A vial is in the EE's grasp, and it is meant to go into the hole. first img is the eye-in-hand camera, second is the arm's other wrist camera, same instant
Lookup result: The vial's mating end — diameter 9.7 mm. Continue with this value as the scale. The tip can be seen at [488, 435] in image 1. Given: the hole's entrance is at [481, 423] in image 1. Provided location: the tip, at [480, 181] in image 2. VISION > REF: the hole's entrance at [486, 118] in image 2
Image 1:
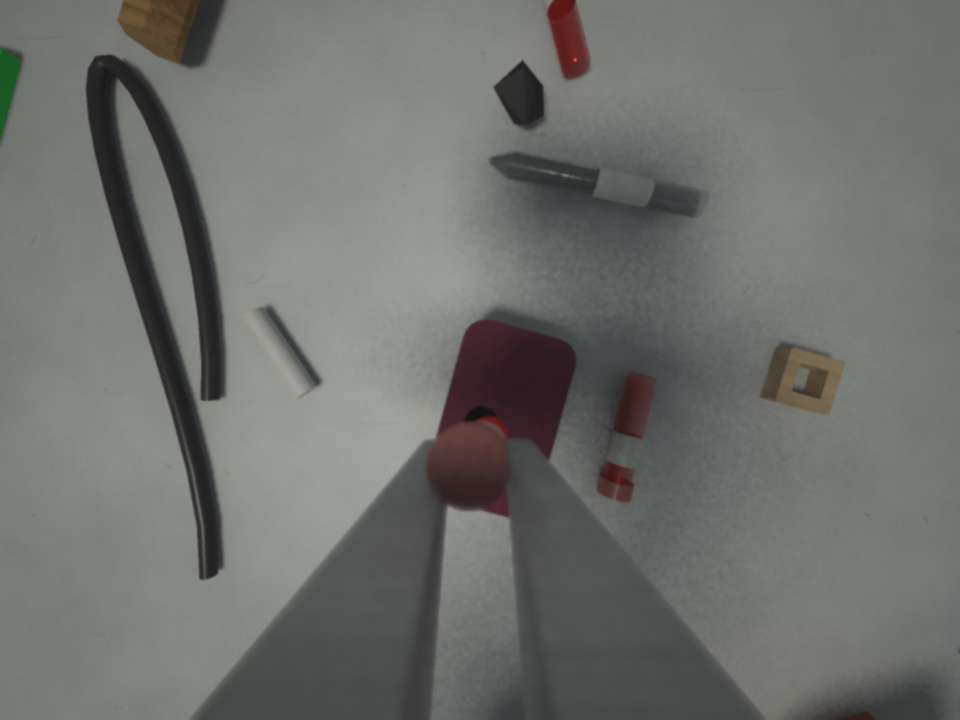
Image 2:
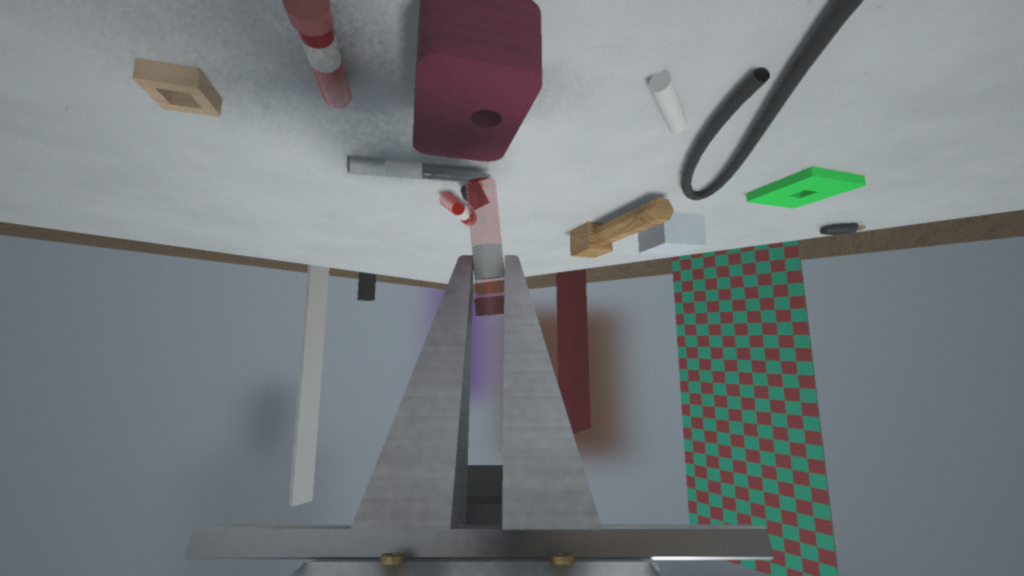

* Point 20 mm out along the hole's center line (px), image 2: [485, 176]

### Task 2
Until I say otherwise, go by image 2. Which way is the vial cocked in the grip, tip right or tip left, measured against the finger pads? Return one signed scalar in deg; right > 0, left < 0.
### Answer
-5

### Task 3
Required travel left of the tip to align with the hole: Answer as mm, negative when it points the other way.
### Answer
-1.6

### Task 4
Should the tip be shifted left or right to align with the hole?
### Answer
Right

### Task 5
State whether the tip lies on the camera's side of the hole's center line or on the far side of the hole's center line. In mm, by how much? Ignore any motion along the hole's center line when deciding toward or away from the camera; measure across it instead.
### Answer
Far side, 1.0 mm
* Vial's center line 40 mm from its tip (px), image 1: [470, 463]
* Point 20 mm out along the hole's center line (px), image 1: [482, 438]
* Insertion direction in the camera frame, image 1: [0.00, -0.03, 1.00]
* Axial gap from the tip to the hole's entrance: 21.3 mm

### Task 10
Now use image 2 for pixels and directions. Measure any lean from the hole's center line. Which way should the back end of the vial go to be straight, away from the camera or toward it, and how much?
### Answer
Toward the camera, 7 degrees.
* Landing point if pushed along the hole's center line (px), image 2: [481, 120]
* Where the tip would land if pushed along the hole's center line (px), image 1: [486, 420]
